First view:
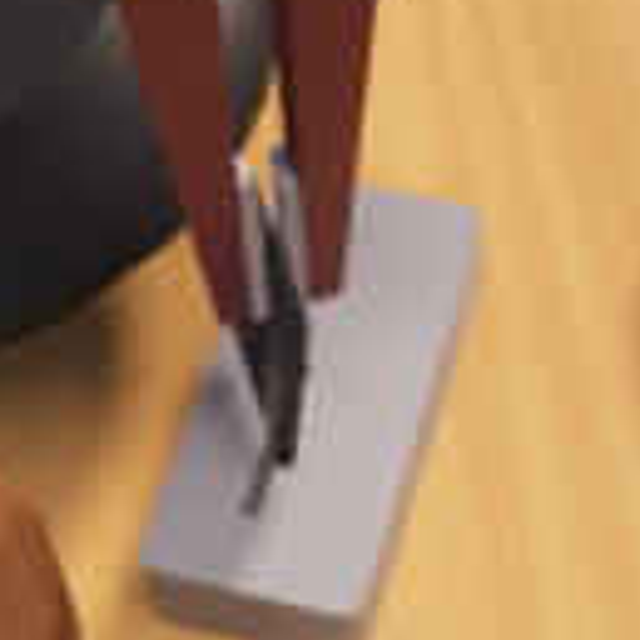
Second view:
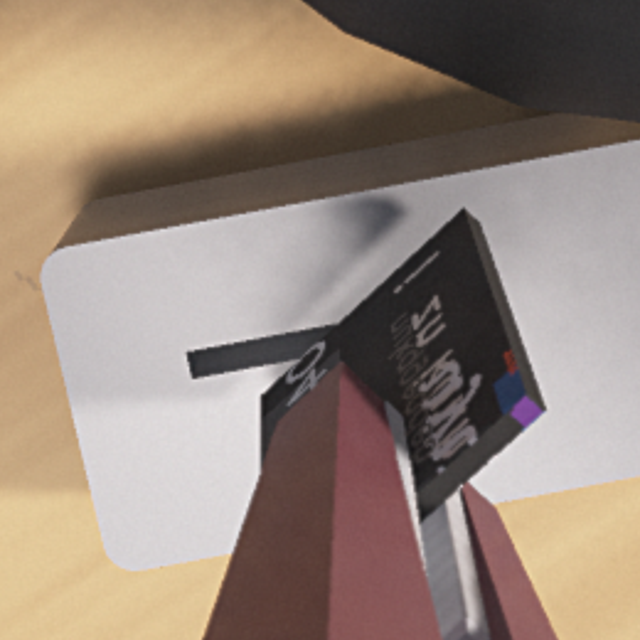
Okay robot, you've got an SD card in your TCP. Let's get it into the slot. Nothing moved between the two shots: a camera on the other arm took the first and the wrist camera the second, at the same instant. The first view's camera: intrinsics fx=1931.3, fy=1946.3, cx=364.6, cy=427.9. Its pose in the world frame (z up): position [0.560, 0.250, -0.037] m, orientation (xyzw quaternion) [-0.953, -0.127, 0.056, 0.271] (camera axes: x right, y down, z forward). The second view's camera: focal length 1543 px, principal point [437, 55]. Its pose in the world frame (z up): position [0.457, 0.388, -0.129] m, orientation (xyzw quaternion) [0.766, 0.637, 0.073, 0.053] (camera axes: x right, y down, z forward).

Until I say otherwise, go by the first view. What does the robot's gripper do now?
Swing the SD card's rear end 7° to the left, pivoting on its leading end. Roll it 34° clockwise, as seen from its rear end. Shift the SD card 1.0 mm to the right and 5.1 mm nearer to the camera. Then guide it straight in.

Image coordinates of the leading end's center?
[262, 395]

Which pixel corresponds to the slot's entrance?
[276, 438]

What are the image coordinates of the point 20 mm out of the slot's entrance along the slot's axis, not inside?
[263, 353]

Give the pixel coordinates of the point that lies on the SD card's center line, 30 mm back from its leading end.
[273, 257]

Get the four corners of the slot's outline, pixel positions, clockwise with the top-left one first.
[293, 362], [311, 366], [257, 518], [239, 513]

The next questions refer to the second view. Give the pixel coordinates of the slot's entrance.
[327, 339]

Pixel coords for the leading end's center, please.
[369, 309]

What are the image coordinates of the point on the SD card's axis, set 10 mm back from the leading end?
[377, 364]

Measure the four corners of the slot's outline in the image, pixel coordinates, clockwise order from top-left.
[185, 351], [463, 299], [468, 327], [191, 379]

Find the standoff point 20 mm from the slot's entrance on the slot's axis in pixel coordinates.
[320, 435]

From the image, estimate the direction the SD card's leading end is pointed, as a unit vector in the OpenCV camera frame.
[-0.11, -0.28, 0.95]

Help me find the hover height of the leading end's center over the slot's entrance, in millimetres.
2.9 mm

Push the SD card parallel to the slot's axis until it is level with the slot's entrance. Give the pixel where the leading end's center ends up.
[369, 297]

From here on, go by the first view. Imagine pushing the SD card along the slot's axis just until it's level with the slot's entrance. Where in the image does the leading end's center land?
[264, 407]
